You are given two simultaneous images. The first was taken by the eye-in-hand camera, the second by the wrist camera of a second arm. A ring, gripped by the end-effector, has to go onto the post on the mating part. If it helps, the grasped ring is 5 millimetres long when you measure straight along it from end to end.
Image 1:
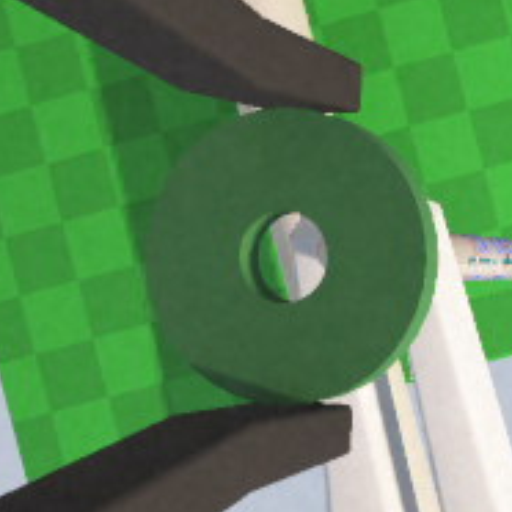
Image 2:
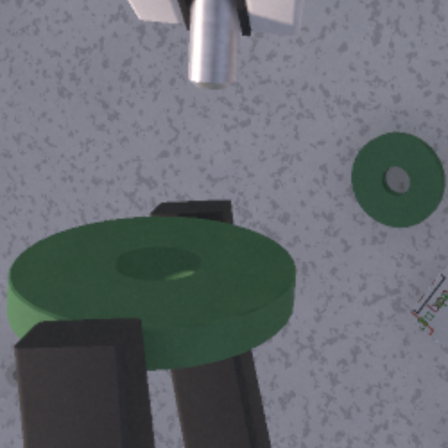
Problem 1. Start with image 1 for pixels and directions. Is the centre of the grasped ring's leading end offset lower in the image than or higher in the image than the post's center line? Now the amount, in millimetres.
lower, 1.1 mm
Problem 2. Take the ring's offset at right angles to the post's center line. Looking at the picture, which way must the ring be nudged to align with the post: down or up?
Up
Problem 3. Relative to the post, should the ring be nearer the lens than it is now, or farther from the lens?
Farther
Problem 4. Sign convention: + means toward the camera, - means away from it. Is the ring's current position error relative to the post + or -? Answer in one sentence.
The error is +.
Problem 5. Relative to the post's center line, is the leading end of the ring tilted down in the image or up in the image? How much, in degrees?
0 degrees
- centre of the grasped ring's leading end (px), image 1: (300, 257)
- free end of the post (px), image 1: (333, 251)
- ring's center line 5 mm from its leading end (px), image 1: (284, 256)
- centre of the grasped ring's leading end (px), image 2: (158, 262)
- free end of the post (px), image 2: (212, 86)
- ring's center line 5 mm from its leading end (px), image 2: (157, 295)
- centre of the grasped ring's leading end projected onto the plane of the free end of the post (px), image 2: (166, 83)
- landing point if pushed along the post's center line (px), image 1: (370, 259)
